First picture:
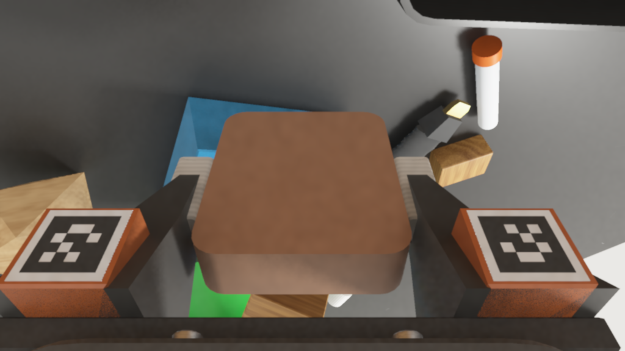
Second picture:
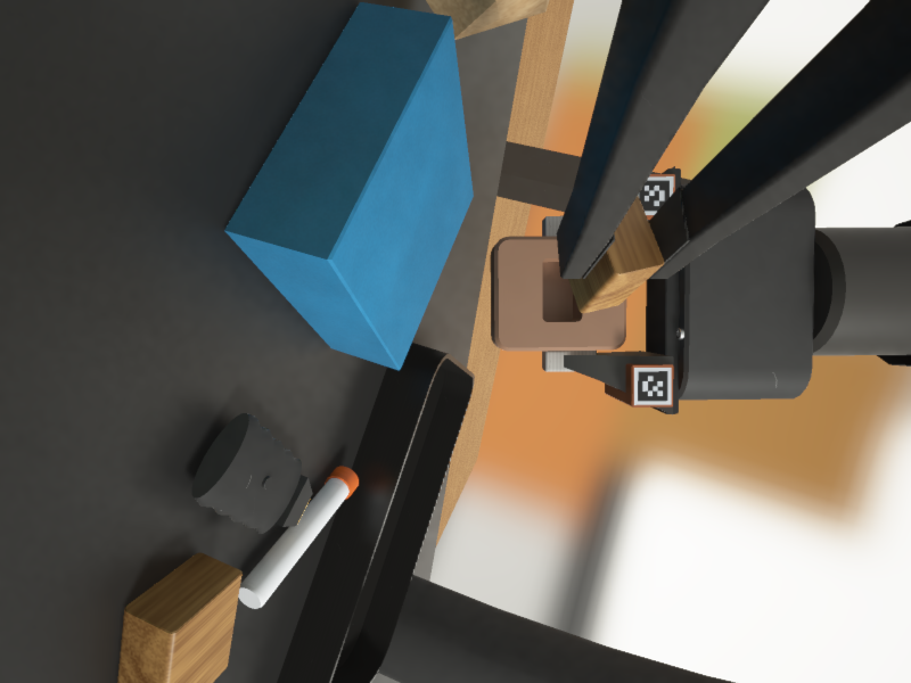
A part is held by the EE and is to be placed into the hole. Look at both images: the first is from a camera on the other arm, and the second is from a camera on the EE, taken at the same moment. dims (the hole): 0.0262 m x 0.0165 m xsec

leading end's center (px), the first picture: [293, 289]
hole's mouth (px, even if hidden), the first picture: [299, 213]
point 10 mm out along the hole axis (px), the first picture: [300, 236]
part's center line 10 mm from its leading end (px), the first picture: [284, 305]
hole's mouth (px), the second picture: [562, 290]
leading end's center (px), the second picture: [589, 276]
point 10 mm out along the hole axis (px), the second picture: [568, 288]
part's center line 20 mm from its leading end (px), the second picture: [610, 250]
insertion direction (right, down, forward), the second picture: [-0.04, -0.05, 1.00]
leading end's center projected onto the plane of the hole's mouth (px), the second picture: [563, 283]
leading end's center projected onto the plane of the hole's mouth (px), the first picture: [288, 214]

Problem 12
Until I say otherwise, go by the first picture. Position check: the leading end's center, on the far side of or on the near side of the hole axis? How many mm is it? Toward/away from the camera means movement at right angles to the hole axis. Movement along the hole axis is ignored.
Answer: 0 mm

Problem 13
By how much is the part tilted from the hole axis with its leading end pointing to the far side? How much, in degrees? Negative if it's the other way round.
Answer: 1.3

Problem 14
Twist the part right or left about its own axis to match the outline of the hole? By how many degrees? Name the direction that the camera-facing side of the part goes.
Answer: 13.4 deg right

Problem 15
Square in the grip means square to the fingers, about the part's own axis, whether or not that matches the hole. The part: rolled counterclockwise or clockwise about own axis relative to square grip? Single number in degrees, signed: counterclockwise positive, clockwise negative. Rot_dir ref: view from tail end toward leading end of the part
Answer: 13.4
